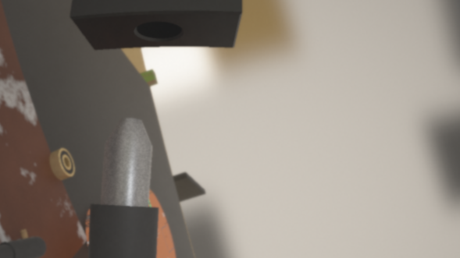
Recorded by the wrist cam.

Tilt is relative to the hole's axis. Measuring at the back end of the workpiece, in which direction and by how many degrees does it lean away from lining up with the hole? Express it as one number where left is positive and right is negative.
+3°
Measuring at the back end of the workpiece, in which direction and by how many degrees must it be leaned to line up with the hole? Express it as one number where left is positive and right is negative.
-3°
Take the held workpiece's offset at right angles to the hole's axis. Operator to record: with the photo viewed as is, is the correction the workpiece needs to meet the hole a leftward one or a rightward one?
Rightward
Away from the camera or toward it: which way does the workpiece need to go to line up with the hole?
away
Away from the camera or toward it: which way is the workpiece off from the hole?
toward
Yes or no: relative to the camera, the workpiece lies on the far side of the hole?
No
